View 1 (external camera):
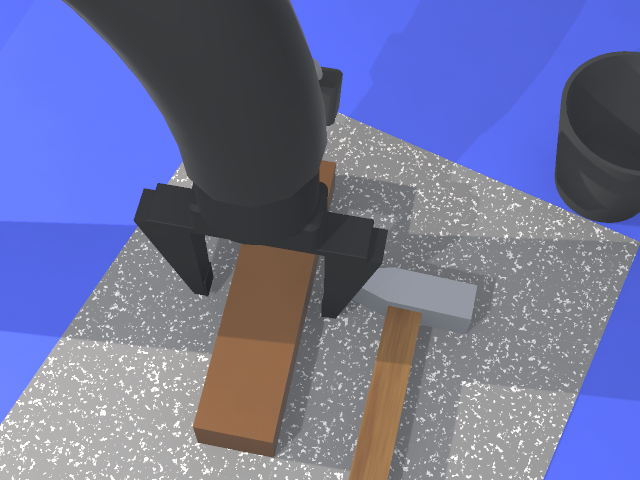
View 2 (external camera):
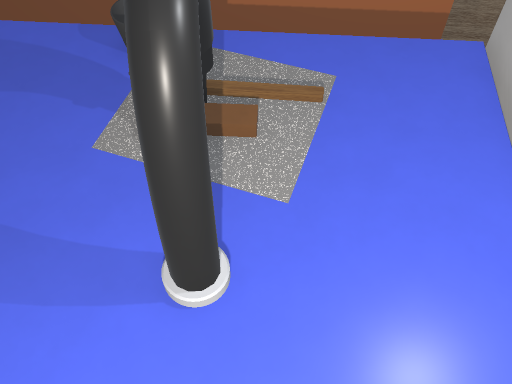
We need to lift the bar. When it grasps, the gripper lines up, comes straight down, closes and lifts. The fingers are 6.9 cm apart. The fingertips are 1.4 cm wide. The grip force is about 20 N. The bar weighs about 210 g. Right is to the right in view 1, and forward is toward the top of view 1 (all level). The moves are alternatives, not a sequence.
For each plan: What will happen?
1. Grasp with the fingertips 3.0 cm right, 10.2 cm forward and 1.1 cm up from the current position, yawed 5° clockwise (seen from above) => The fingers miss it, and close on air.
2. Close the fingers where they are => It's held firmly, and lifts cleanly.
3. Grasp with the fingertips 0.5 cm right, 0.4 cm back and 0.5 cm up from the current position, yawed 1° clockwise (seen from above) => It's held firmly, and lifts cleanly.
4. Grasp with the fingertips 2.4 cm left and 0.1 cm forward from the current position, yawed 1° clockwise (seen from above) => A finger hits the bar on the way in.
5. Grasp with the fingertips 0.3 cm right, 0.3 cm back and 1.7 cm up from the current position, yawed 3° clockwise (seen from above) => It's held firmly, and lifts cleanly.
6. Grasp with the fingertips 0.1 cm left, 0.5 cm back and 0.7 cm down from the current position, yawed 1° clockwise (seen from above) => It's held firmly, and lifts cleanly.
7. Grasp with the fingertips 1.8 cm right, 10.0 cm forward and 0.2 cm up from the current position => The fingers miss it, and close on air.
